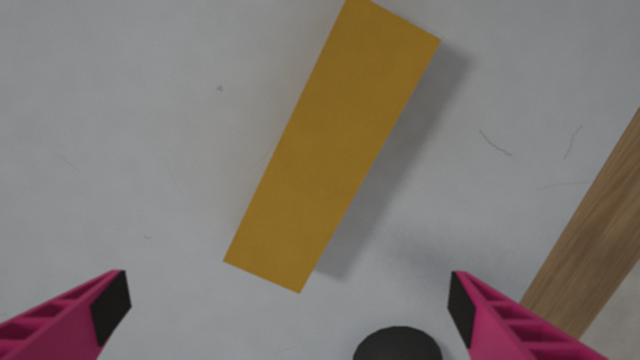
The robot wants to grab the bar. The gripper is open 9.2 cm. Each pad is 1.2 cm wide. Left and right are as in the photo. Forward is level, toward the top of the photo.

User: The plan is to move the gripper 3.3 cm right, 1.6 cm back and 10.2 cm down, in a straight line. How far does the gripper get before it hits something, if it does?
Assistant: About 8.6 cm

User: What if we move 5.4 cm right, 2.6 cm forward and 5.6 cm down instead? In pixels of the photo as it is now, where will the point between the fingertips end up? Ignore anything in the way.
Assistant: [432, 153]

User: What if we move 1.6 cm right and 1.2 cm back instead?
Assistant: [344, 324]

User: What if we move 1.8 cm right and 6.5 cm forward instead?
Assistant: [358, 51]
